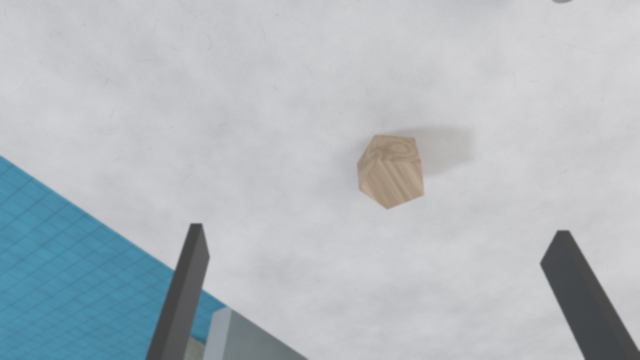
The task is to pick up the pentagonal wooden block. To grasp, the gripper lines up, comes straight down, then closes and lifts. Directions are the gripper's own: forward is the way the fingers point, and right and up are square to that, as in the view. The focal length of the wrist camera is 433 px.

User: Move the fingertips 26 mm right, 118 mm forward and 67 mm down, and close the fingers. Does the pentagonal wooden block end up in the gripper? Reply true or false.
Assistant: true

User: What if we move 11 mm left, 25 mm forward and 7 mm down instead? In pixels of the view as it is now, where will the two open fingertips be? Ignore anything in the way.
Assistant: [194, 199] and [481, 205]

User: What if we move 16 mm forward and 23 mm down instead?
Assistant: [225, 249] and [507, 254]
